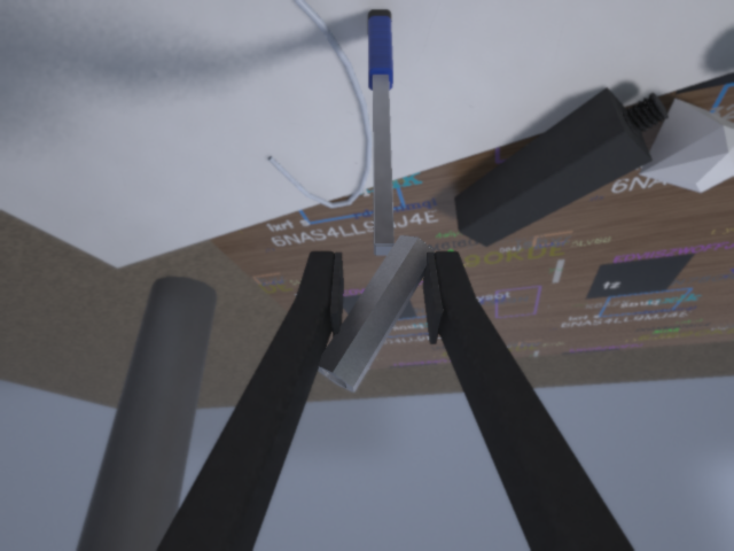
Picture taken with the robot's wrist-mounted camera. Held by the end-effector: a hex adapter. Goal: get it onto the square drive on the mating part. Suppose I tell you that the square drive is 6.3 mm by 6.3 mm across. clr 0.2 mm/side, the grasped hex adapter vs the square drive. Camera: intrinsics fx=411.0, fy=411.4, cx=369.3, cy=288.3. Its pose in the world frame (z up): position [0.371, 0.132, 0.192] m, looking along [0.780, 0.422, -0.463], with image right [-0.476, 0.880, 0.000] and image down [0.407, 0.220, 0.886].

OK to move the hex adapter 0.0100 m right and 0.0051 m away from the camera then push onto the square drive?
Not yet. That move goes the wrong way. Swing the hex adapter's rear end 31° right, pivoting on its leading end. Move the hex adapter 0.0100 m left and 0.0051 m away from the camera. Then slide it straight on.

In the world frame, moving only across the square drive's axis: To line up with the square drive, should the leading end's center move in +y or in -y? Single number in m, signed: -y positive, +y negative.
0.0055

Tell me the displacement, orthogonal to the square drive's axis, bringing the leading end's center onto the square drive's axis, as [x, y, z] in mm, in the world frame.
[9.8, -5.5, 0.0]

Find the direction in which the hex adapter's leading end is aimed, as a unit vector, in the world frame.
[-0.27, 0.43, -0.86]
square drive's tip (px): [383, 251]
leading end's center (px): [416, 248]
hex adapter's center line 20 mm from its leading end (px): [383, 301]
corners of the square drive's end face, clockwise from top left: [375, 246], [392, 246], [391, 255], [375, 255]
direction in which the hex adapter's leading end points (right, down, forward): [0.51, -0.78, 0.37]
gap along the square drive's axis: 0.0029 m
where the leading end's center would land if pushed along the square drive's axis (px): [416, 240]
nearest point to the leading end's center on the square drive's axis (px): [384, 259]
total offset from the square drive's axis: 0.0112 m
